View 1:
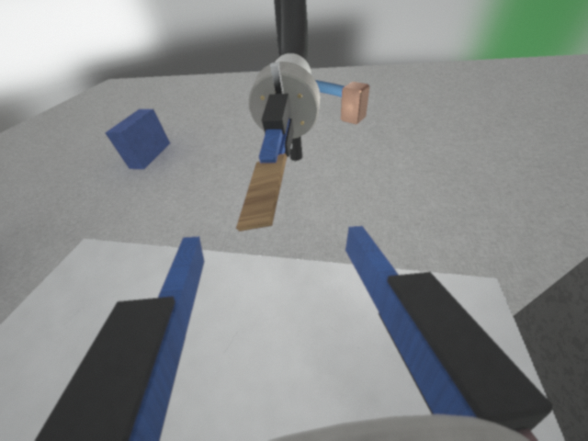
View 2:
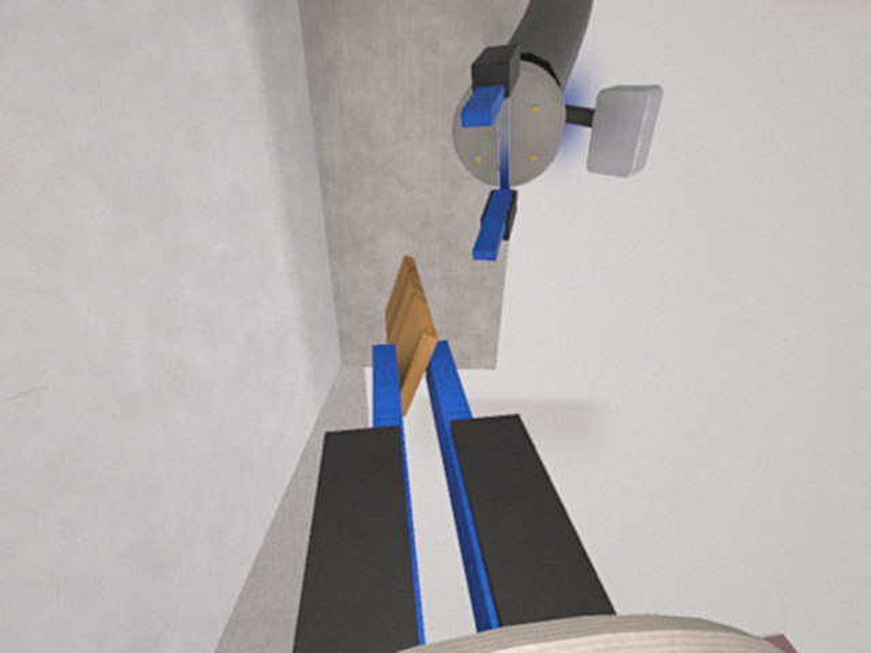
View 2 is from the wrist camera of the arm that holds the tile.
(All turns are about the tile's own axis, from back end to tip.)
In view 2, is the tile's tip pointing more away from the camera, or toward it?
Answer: away

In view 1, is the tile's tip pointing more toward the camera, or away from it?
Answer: toward

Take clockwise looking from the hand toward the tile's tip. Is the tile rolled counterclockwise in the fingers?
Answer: no

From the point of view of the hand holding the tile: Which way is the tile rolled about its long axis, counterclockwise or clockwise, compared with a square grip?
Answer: clockwise

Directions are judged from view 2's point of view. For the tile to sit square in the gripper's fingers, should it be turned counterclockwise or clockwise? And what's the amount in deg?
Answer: counterclockwise, 19.6°
